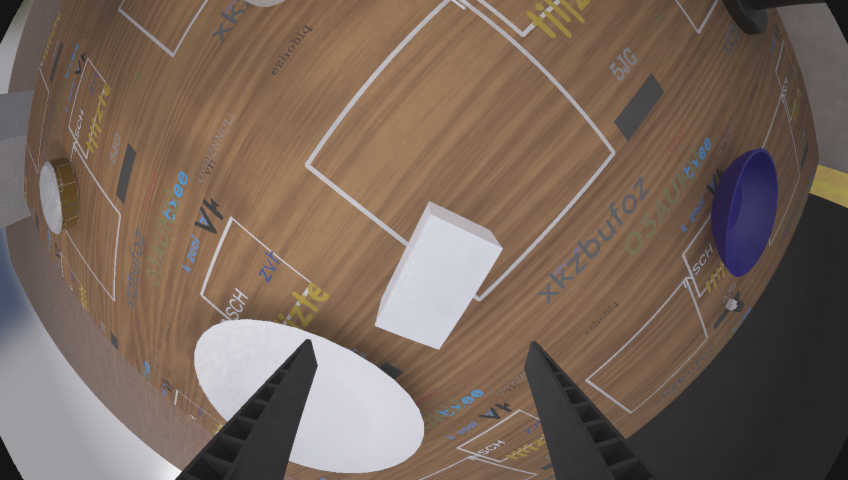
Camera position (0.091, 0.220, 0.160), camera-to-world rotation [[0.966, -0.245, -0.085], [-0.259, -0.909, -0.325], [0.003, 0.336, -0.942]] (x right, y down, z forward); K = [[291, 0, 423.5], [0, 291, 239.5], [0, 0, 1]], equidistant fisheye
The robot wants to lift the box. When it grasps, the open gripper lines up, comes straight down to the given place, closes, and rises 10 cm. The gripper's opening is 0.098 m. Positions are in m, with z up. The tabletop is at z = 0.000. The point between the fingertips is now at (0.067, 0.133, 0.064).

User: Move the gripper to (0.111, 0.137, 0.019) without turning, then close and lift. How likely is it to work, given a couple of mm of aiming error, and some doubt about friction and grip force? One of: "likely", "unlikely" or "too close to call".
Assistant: unlikely

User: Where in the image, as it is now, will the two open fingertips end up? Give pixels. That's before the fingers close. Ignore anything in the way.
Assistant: (407, 281) and (572, 279)

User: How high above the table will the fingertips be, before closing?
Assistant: 0.019 m

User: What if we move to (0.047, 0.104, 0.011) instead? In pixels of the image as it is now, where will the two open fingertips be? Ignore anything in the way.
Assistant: (332, 337) and (478, 340)

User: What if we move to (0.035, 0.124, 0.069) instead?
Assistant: (267, 376) and (464, 391)

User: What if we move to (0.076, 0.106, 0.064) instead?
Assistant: (354, 389) and (546, 384)

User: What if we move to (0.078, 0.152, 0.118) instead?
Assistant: (263, 417) and (604, 413)

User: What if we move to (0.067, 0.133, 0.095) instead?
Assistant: (293, 402) and (548, 404)

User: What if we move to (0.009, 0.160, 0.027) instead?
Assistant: (238, 286) and (394, 295)
